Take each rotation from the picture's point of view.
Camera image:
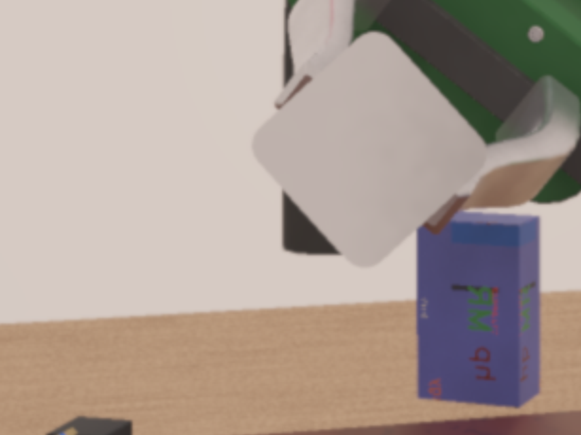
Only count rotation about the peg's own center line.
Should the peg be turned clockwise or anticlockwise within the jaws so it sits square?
Anticlockwise
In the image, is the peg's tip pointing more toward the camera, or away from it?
Toward
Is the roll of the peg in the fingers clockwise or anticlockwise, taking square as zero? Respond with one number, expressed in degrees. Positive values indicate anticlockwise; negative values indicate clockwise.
-9
